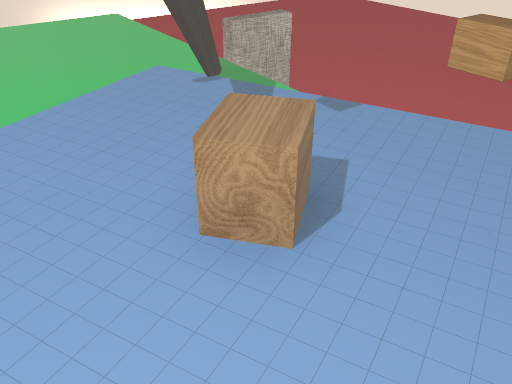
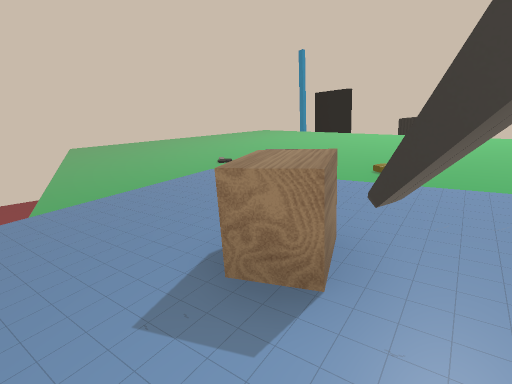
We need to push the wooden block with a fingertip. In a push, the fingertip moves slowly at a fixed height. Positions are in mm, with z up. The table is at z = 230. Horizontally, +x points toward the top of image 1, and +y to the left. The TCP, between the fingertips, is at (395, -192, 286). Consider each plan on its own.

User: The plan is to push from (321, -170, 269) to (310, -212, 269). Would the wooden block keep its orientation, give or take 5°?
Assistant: No.

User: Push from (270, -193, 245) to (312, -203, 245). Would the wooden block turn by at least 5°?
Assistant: Yes

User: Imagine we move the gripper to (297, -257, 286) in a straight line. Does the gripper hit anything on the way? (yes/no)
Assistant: yes

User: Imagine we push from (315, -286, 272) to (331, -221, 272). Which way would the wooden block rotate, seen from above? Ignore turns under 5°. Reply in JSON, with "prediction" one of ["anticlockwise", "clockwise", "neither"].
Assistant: {"prediction": "anticlockwise"}

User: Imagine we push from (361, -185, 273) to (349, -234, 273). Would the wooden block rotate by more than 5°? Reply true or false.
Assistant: true

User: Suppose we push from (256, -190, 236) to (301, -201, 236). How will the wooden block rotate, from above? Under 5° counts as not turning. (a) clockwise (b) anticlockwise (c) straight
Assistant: a

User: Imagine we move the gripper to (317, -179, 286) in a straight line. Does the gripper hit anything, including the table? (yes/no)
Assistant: no

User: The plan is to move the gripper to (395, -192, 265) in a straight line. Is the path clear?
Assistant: Yes.

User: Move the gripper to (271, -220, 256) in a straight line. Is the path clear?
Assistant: No.

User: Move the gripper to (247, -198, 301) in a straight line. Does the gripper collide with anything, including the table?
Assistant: No

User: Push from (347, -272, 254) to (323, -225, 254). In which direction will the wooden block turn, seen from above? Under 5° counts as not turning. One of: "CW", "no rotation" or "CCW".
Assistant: CCW

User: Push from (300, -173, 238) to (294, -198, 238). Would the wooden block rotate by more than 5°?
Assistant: Yes
